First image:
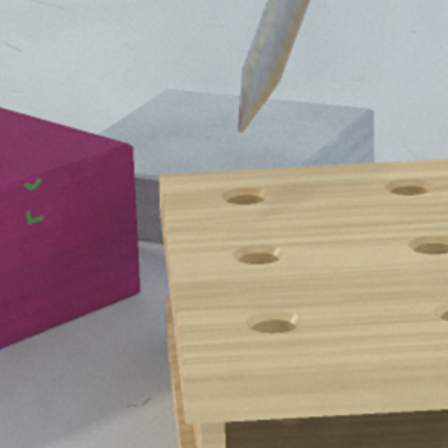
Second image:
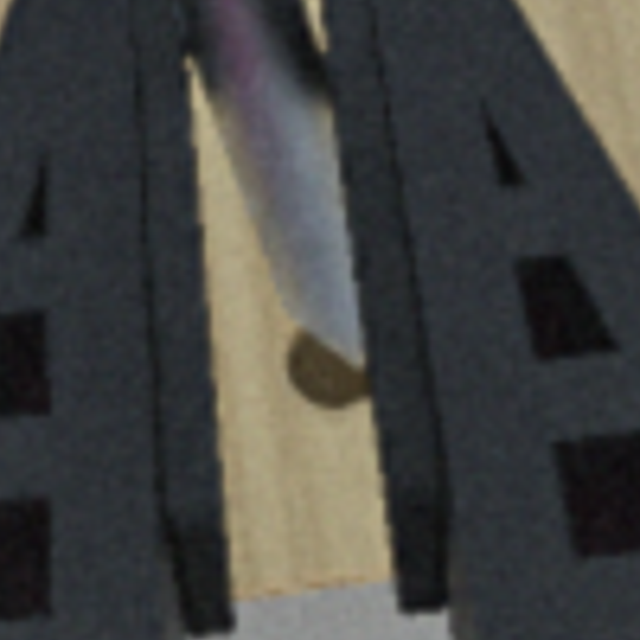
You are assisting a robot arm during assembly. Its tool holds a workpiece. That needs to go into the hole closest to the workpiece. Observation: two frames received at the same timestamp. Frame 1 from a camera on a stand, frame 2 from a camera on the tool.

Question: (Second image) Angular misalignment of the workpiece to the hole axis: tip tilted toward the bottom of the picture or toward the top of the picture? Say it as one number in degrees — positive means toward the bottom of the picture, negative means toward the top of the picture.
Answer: +21
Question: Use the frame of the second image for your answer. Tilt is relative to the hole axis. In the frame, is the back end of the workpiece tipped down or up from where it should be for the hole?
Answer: up
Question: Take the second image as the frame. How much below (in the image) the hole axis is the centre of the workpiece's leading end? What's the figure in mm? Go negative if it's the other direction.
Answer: +2.0
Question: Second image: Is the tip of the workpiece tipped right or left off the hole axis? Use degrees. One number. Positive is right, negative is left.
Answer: +9
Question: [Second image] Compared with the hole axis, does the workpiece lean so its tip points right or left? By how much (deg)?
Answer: Right, 9°
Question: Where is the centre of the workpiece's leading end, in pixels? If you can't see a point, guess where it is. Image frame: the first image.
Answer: (239, 132)
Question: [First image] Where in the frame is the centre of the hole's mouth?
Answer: (258, 254)
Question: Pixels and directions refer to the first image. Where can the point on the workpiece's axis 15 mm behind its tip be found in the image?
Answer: (279, 25)
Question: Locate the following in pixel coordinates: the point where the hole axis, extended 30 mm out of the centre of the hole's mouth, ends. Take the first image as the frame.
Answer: (253, 41)
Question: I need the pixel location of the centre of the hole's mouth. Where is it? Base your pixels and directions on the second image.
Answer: (335, 358)
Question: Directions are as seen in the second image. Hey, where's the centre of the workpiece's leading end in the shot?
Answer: (359, 360)
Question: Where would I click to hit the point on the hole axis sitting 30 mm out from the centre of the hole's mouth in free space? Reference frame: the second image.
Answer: (337, 290)
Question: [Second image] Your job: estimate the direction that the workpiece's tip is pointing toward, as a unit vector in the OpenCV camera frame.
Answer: [0.19, 0.64, 0.74]
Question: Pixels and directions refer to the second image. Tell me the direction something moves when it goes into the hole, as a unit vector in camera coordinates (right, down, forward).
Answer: [0.03, 0.33, 0.94]
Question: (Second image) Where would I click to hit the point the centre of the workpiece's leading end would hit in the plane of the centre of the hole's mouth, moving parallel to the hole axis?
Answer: (355, 393)
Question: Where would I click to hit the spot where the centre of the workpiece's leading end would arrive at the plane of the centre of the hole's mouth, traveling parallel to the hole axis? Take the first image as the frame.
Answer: (243, 257)
